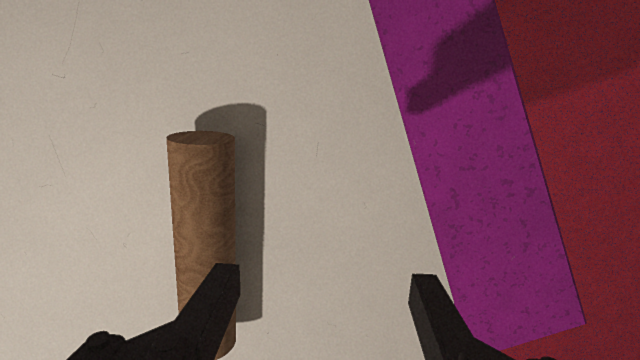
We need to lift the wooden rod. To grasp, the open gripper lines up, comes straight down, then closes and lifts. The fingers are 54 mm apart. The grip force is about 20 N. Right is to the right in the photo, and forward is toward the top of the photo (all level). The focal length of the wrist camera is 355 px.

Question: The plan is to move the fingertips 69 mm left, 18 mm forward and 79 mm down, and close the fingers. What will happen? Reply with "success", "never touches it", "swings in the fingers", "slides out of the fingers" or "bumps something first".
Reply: success

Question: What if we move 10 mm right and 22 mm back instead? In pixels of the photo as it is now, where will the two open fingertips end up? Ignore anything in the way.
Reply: [274, 336] and [434, 345]

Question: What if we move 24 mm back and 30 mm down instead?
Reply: [262, 285] and [390, 292]

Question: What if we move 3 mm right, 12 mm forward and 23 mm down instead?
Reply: [262, 214] and [409, 221]
